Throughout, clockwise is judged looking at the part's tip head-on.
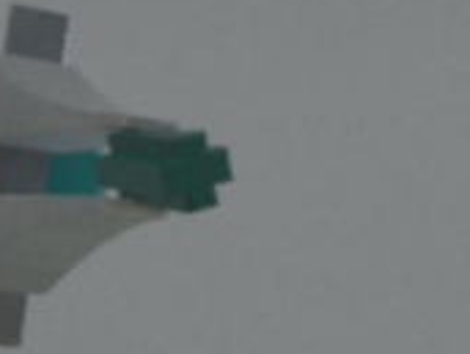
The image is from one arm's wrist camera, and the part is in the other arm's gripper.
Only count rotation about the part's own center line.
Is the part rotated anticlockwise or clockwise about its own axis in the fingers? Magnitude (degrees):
Anticlockwise, 22°

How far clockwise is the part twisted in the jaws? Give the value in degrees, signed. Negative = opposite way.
-22
